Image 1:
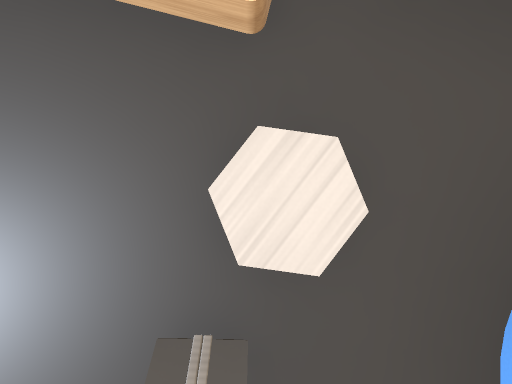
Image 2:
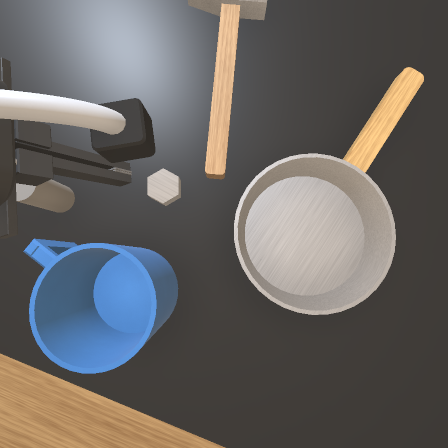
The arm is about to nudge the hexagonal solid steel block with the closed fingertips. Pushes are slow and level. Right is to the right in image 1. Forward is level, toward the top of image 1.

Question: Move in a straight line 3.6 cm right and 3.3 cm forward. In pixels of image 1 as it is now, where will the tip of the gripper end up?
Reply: (355, 217)

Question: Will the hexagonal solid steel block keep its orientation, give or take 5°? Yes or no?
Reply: No

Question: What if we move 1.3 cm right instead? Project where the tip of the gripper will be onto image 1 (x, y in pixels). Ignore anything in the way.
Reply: (260, 358)
